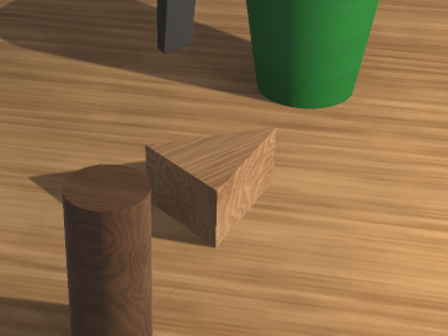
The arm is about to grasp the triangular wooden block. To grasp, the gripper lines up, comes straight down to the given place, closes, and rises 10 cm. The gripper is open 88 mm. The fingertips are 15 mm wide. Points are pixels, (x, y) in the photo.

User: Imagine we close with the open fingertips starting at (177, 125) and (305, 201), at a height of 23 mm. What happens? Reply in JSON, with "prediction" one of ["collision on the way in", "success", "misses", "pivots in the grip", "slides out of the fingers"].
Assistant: {"prediction": "success"}
